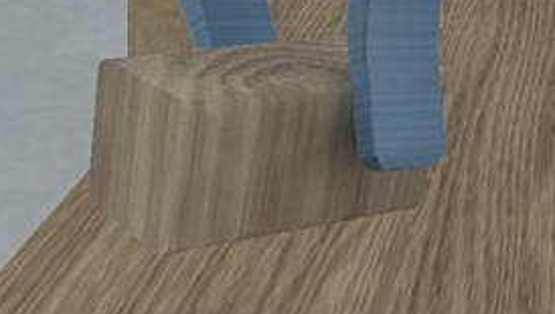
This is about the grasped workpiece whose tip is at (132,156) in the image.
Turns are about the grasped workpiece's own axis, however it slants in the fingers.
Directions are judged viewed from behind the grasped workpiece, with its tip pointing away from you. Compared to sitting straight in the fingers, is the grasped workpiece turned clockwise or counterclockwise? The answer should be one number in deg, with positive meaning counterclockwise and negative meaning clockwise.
28
